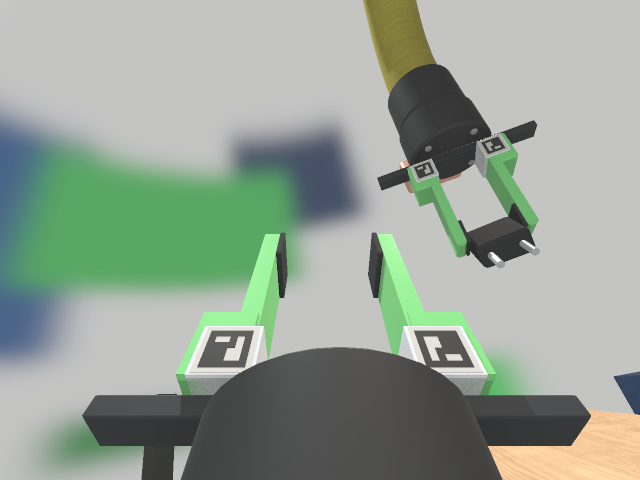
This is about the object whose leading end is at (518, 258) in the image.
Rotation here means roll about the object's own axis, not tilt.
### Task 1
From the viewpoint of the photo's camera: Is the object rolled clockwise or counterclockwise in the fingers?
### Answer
counterclockwise
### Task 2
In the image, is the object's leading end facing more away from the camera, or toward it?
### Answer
toward
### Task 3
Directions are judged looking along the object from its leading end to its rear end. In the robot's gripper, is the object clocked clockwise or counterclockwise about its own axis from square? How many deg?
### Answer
6 deg counterclockwise
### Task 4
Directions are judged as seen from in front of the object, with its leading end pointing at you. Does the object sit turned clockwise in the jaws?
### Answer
no
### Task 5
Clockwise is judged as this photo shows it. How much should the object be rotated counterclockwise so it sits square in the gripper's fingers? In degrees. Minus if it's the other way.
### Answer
-6
